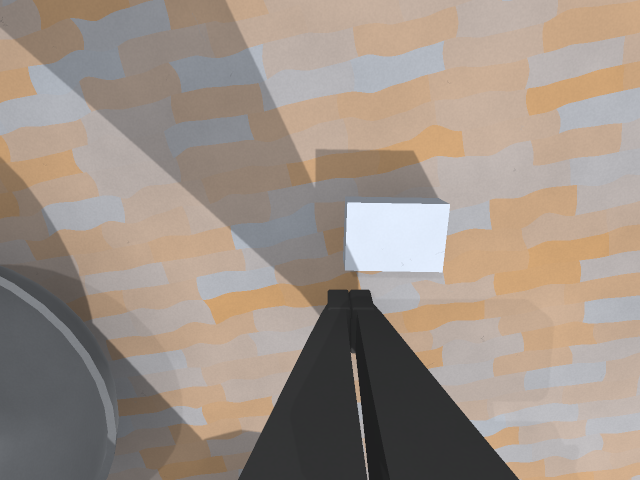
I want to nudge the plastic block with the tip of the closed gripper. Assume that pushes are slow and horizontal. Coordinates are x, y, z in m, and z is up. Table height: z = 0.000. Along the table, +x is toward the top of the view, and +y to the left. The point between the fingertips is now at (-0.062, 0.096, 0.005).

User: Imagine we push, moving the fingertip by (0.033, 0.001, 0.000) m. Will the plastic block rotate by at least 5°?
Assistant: Yes.

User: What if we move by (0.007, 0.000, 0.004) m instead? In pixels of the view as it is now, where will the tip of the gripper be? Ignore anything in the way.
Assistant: (349, 299)
